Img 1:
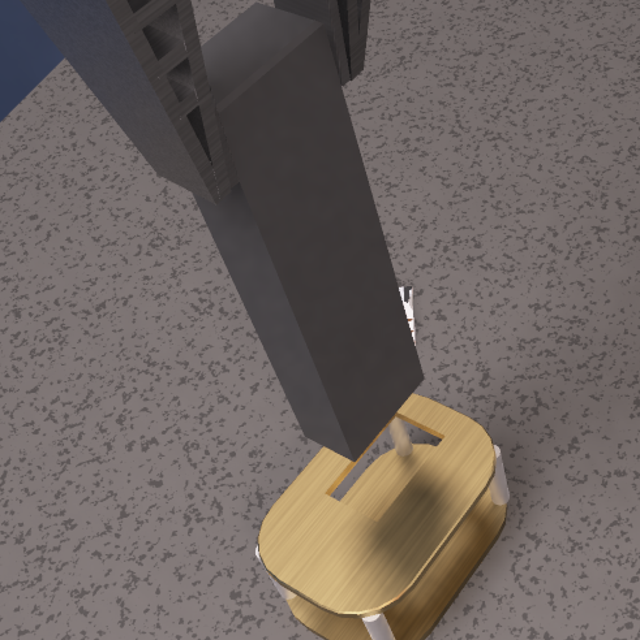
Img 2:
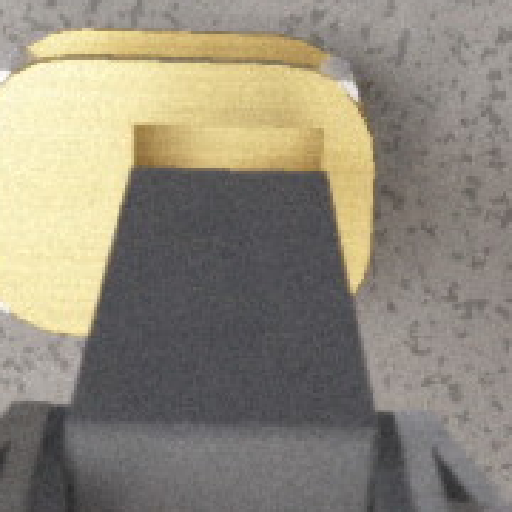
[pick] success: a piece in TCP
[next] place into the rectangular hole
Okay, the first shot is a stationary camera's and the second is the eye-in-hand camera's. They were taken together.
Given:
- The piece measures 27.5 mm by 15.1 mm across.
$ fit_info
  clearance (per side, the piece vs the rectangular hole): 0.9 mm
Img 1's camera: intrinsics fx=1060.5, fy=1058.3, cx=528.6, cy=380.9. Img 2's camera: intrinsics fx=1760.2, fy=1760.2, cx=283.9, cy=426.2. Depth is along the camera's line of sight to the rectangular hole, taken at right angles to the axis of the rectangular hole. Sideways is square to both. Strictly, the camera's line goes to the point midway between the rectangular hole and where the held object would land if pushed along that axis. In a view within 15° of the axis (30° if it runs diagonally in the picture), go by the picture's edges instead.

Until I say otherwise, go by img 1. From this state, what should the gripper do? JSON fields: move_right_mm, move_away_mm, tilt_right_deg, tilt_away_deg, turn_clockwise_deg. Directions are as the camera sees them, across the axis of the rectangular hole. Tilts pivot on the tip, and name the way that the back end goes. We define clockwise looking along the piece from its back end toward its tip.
{"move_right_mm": -0.1, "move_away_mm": -0.2, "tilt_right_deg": 0, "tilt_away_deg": 0, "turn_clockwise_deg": 0}
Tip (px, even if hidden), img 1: (366, 409)
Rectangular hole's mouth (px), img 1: (385, 464)
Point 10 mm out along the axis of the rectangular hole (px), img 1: (377, 442)
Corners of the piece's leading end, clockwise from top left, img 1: (376, 361), (420, 381), (355, 460), (310, 437)
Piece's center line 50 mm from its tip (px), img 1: (312, 262)
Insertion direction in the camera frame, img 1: [0.09, 0.61, 0.79]
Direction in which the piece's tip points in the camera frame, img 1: [0.10, 0.61, 0.79]
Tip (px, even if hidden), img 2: (228, 219)
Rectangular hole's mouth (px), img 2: (227, 180)
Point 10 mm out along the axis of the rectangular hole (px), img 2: (226, 196)
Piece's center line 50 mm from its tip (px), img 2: (225, 331)
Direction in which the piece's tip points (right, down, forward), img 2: [-0.02, -0.37, 0.93]
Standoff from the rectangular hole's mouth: 23.5 mm
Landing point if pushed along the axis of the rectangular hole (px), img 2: (228, 180)
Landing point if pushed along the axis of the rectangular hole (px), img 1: (386, 463)
